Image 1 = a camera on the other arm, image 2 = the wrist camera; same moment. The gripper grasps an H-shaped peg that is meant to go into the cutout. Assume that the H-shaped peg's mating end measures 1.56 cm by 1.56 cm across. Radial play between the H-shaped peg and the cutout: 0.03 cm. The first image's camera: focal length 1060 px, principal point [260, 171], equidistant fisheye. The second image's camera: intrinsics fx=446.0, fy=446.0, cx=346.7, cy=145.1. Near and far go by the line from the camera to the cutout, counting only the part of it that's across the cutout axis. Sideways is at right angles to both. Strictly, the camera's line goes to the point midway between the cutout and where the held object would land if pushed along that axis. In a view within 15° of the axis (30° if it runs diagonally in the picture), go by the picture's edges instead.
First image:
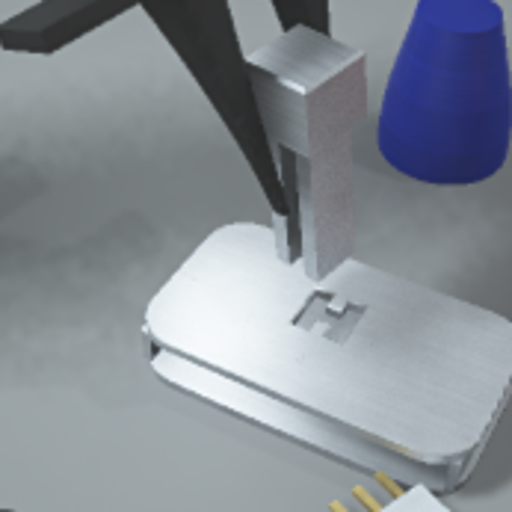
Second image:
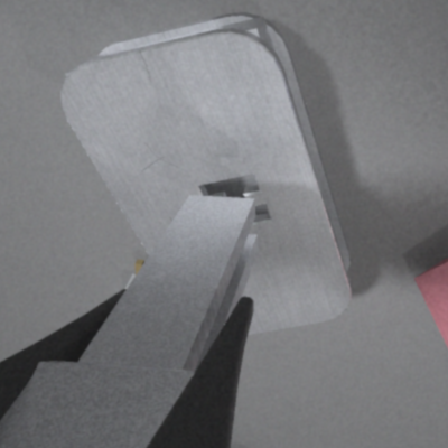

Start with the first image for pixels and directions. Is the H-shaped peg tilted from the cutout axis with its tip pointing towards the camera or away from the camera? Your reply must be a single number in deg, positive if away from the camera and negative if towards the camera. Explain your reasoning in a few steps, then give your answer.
If it were straight, the H-shaped peg would be seen about 47° from end-on
It's seen about 46° from end-on
Its back end leans 47 - 46 = 1° towards the camera, so its tip points away from the camera
=> 1
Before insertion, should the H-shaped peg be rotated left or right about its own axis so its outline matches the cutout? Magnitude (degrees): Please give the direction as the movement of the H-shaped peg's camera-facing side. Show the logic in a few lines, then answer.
Across its tip, its midline runs from [295, 243] to [336, 267]
Matched to the cutout, that would run from [291, 247] to [340, 263]
So it's rolled about 15° left
=> 15° right
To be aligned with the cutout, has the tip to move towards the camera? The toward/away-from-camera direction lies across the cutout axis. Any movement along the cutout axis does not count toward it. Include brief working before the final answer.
The first image: tip at [315, 255], cutout at [328, 314]
The second image: tip at [224, 223], cutout at [235, 204]
Let g be the gap along the axis, d the offset away from the first image's camera, and s the offset to the right in the first image
s ≈ -4.9 mm
In the first image it looks 16.4 mm out along the axis: 0.69 g + 0.72 d + 0.01 s = 16.4
In the second image it looks 5.2 mm out along the axis: 0.63 g - 0.66 d + 0.42 s = 5.2
Solving: g = 17.7 mm, d = 5.9 mm
=> Yes
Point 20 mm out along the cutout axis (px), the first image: [332, 265]
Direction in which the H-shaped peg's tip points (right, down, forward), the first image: [0.08, 0.77, 0.64]
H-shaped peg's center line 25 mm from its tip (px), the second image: [187, 300]
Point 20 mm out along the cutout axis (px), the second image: [219, 252]
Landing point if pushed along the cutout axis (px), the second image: [238, 182]
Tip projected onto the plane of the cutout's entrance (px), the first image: [313, 299]
